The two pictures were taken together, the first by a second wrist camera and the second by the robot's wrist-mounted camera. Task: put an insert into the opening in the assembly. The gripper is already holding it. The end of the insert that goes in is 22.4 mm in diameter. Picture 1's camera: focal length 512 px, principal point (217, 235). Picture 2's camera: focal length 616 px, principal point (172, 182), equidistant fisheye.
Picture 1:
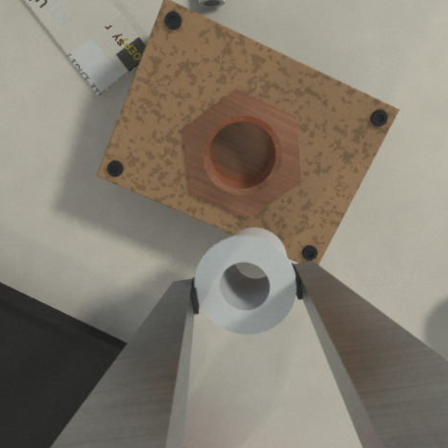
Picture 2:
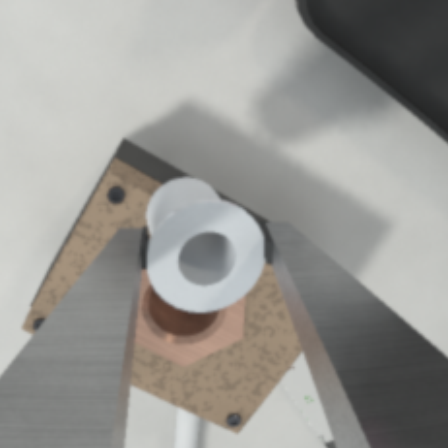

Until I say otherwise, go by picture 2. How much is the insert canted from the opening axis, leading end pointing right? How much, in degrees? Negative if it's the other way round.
-9

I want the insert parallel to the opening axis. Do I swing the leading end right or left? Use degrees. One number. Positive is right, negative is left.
+9

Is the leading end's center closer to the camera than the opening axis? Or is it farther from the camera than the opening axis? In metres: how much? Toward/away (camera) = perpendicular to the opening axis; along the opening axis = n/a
Closer, 0.035 m

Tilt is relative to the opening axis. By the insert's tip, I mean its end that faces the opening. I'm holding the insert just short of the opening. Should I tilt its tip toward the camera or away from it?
Away from the camera.

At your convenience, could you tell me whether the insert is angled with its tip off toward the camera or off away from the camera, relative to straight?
Toward
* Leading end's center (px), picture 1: (254, 258)
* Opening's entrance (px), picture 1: (242, 156)
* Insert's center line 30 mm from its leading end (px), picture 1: (245, 285)
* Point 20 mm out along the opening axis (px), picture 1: (245, 163)
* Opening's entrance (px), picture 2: (184, 307)
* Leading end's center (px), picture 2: (184, 213)
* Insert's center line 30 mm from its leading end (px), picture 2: (206, 257)
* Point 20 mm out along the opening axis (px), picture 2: (185, 337)
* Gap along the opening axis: 0.009 m
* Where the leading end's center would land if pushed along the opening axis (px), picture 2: (183, 205)
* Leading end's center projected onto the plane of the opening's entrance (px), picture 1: (253, 251)
